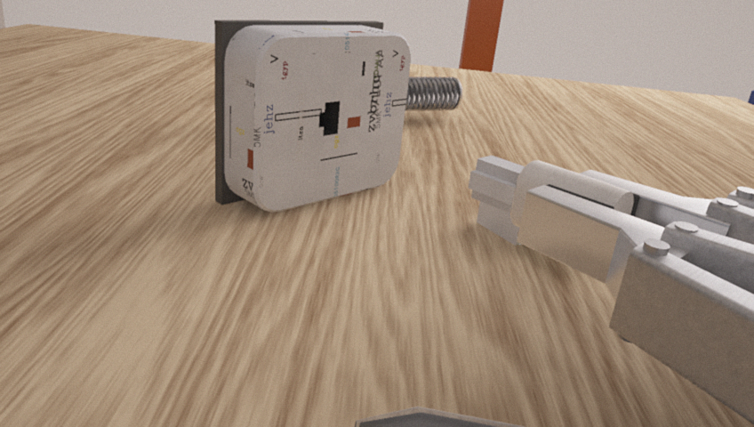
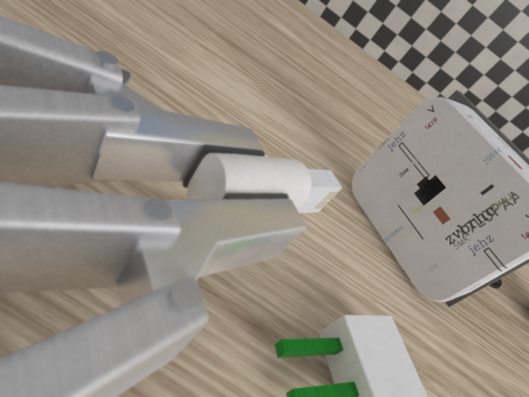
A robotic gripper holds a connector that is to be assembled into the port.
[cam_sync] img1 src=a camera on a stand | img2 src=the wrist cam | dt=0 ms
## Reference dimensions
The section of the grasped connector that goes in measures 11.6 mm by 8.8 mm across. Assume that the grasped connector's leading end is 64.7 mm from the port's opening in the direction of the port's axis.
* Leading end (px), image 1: [480, 176]
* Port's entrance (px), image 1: [331, 118]
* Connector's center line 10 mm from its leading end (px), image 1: [509, 187]
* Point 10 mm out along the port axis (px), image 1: [350, 125]
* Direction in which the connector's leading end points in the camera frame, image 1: [-0.70, -0.34, 0.63]
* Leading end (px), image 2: [325, 191]
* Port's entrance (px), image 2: [429, 190]
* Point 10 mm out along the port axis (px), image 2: [417, 190]
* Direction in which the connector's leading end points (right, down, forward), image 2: [0.76, 0.00, 0.65]
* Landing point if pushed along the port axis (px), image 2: [428, 192]
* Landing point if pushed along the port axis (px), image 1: [332, 121]
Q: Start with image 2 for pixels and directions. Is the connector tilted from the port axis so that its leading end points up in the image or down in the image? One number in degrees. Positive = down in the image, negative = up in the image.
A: 0
